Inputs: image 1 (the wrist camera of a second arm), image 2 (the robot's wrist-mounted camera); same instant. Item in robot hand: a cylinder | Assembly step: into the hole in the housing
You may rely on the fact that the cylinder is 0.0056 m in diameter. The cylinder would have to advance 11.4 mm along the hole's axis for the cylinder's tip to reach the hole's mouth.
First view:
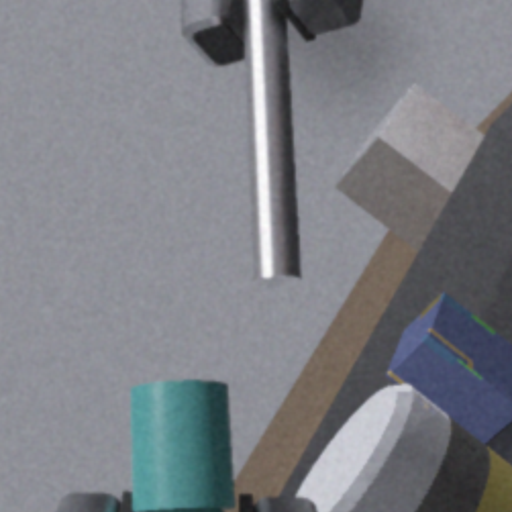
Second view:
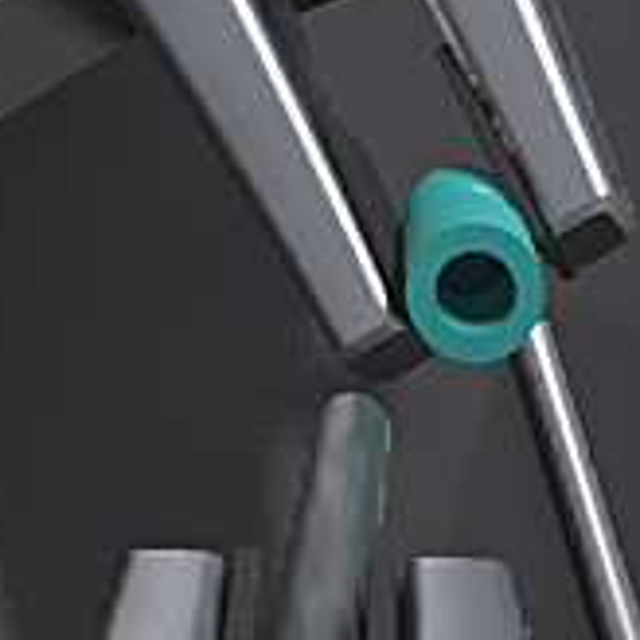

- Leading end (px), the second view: x=352, y=432
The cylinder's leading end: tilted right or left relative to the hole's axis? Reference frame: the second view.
Right
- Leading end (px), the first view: x=277, y=281
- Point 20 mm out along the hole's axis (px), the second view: x=491, y=370
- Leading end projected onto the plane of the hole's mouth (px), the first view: x=286, y=384
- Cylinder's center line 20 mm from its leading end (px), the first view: x=269, y=117
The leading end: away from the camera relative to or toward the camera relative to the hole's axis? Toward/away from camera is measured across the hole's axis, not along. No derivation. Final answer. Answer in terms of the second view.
Away
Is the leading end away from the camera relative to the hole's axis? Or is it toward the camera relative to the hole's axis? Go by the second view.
Away
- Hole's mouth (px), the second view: x=475, y=292
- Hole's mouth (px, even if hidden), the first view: x=179, y=387
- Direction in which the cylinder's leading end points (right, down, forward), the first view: [0.01, 0.91, -0.41]
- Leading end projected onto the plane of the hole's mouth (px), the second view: x=353, y=383
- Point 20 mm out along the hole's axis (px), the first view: x=171, y=211
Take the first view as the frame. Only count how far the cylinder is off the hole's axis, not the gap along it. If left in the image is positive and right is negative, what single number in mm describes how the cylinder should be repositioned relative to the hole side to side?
+12 mm
